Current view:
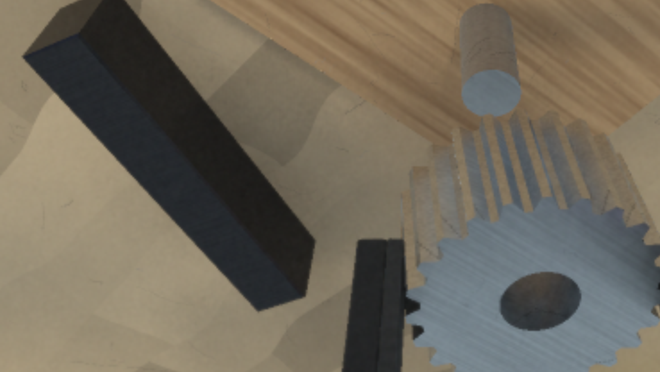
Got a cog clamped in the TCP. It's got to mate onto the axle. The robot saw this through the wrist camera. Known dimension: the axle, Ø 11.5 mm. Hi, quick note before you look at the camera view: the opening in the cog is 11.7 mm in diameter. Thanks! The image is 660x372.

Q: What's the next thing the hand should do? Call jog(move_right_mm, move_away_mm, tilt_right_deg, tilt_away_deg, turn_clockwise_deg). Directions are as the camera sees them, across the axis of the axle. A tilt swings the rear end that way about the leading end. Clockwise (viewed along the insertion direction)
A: jog(-2.4, -2.0, -5, 4, 0)

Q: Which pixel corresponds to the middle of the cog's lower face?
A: [515, 205]

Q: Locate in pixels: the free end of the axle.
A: [491, 93]

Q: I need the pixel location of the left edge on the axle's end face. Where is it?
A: [461, 96]

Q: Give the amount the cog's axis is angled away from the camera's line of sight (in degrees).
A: 42

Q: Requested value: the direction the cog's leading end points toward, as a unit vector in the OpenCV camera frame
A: [-0.10, -0.49, 0.87]

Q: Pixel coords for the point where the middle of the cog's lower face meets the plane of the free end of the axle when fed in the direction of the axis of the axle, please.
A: [504, 100]

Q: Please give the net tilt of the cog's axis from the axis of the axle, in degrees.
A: 7
